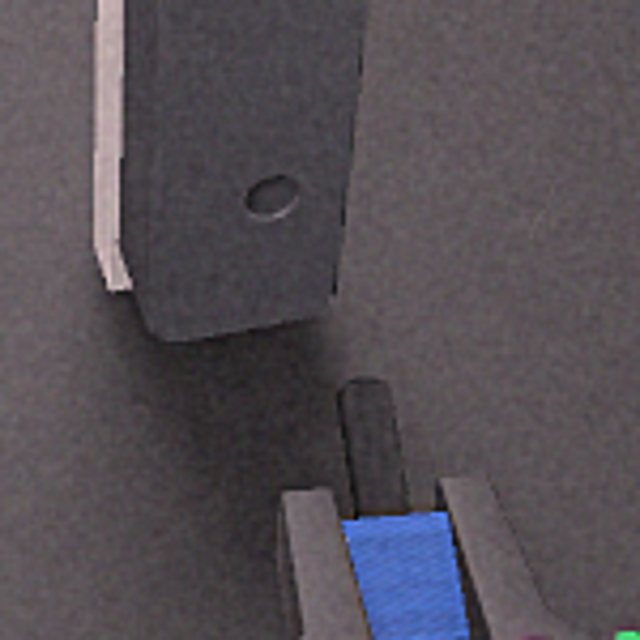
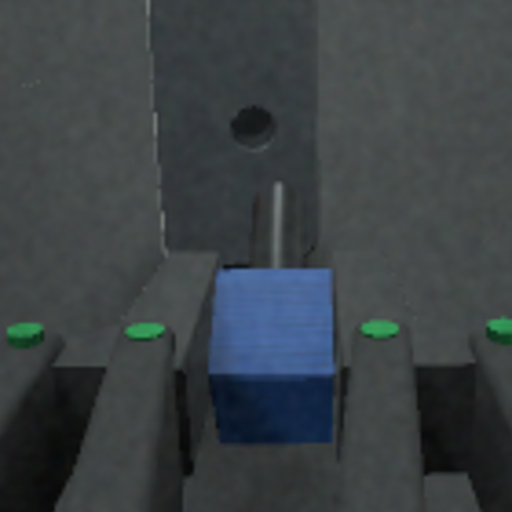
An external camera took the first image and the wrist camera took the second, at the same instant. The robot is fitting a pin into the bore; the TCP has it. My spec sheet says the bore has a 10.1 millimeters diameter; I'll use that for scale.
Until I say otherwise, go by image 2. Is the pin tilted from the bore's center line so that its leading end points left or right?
Right
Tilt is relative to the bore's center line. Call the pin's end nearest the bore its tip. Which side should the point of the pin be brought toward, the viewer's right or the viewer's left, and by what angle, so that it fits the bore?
The viewer's left, 12°
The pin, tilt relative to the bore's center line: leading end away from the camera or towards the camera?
Towards
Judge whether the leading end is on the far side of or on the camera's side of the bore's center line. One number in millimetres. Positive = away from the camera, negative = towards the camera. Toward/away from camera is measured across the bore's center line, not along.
-0.5
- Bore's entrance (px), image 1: (272, 198)
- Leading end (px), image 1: (361, 384)
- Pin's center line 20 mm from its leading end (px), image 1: (380, 495)
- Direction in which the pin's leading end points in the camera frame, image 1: [-0.12, -0.87, 0.48]
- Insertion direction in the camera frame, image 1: [-0.28, -0.64, 0.71]
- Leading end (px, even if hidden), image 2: (279, 199)
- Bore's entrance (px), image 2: (253, 129)
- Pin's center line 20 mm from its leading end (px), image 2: (276, 276)
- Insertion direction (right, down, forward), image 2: [-0.17, -0.41, 0.90]
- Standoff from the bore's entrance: 48.3 mm
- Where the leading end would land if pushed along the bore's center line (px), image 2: (257, 125)
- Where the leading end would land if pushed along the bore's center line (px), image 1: (277, 194)
